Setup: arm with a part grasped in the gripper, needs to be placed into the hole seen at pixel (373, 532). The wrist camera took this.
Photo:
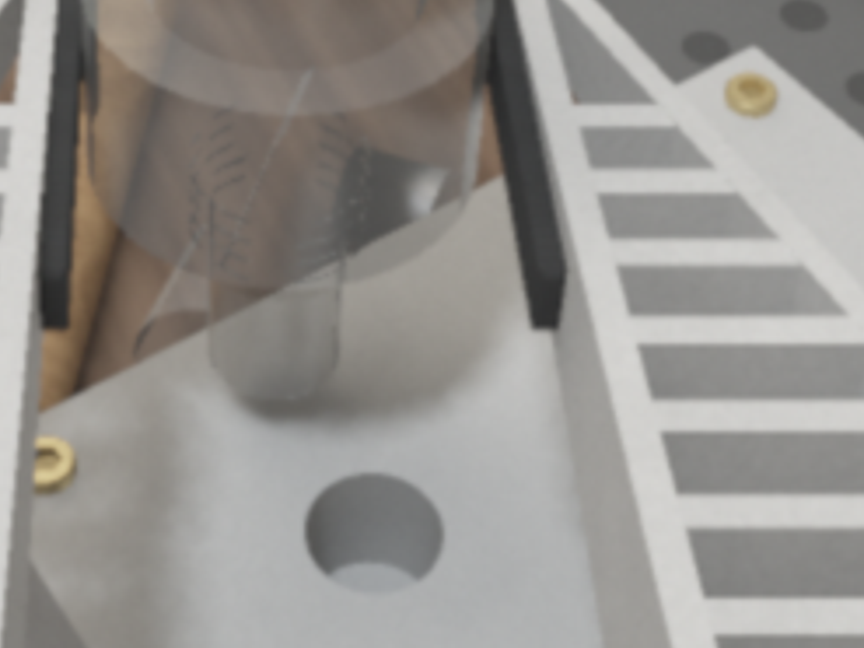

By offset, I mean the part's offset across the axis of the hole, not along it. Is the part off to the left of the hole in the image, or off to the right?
It's off to the left.
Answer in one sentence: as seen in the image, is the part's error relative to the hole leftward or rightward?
Its error is leftward.
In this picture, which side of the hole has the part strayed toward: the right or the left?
It has strayed toward the left.
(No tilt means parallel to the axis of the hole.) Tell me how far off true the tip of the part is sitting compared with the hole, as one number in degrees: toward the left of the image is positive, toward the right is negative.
2°
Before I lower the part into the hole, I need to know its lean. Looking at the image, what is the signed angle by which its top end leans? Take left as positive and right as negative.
-2°
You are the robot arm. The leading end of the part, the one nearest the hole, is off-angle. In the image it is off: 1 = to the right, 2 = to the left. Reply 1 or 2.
2
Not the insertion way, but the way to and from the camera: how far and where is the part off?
14.4 mm too far from the camera
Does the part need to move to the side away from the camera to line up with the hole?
No
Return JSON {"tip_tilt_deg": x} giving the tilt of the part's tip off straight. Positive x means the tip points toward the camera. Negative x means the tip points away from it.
{"tip_tilt_deg": 6}
